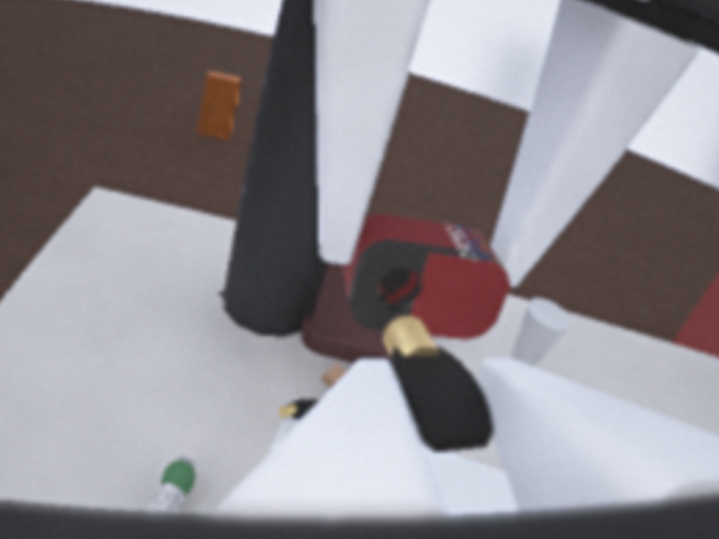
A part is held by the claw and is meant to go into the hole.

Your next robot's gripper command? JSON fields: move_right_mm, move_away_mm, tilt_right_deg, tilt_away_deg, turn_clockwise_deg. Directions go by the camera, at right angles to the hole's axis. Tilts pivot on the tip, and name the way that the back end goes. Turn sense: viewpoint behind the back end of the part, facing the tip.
{"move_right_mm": 2.4, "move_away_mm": -3.7, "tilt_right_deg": -8, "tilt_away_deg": -4, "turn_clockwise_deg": 2}
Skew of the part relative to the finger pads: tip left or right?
left
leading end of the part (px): (402, 333)
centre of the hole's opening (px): (400, 288)
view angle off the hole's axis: 33°
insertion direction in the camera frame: [-0.11, -0.57, 0.82]
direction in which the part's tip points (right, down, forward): [-0.27, -0.57, 0.78]
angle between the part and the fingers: 25°
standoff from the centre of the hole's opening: 10 mm
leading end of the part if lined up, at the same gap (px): (409, 314)
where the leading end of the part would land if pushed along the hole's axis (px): (394, 306)
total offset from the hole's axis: 4 mm
